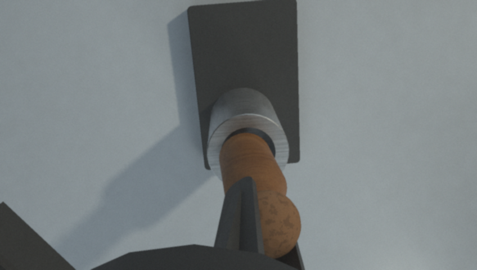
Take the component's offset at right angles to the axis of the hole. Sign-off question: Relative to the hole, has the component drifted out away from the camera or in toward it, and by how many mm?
Out away from the camera, 1 mm
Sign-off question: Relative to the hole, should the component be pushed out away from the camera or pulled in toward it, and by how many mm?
In toward the camera, 1 mm
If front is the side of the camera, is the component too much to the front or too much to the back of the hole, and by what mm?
Too much to the back, 1 mm.
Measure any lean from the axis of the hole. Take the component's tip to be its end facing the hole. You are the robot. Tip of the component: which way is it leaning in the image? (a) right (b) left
b
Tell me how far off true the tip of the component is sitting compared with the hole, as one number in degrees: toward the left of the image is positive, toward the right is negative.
4.3°
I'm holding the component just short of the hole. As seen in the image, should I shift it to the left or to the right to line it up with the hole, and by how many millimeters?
To the right, 2 mm
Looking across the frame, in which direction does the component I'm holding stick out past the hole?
To the left.
